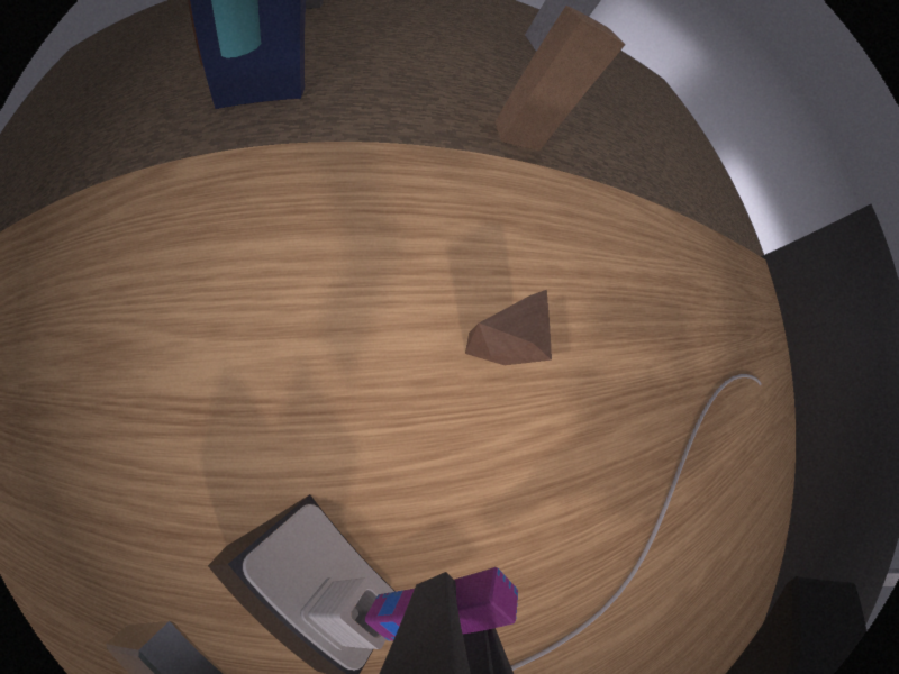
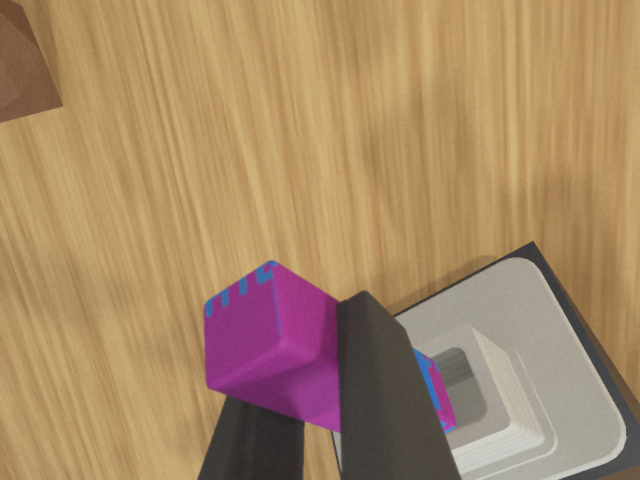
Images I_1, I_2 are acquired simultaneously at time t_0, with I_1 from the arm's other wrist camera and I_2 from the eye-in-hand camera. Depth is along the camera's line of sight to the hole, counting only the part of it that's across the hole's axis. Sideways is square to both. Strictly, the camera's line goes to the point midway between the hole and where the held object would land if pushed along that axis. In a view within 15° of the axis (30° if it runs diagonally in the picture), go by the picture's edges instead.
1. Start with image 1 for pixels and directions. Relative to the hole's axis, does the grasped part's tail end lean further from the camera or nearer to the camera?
further
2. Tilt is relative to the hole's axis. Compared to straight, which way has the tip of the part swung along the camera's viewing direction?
Toward the camera
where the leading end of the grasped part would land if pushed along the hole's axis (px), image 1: (364, 618)
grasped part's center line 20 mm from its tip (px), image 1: (426, 612)
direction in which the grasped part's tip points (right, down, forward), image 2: [0.60, 0.44, 0.67]
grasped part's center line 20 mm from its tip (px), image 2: (359, 378)
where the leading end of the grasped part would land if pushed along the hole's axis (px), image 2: (438, 414)
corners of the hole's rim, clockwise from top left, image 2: (397, 372), (459, 342), (488, 414), (419, 443)
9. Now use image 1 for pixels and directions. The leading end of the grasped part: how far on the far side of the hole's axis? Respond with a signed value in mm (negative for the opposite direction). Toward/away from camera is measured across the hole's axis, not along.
-4
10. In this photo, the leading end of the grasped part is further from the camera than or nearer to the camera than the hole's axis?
nearer
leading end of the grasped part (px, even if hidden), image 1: (383, 617)
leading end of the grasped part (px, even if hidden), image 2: (415, 405)
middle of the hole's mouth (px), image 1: (372, 613)
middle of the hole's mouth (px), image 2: (440, 392)
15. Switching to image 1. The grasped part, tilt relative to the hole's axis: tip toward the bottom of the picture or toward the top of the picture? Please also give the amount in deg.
down, 2 deg
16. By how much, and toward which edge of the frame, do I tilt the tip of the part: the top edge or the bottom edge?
2° toward the top edge
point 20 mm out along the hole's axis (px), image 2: (393, 370)
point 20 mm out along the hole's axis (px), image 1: (410, 610)
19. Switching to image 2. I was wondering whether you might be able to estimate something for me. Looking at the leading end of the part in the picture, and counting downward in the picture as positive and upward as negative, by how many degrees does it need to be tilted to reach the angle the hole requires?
-2°
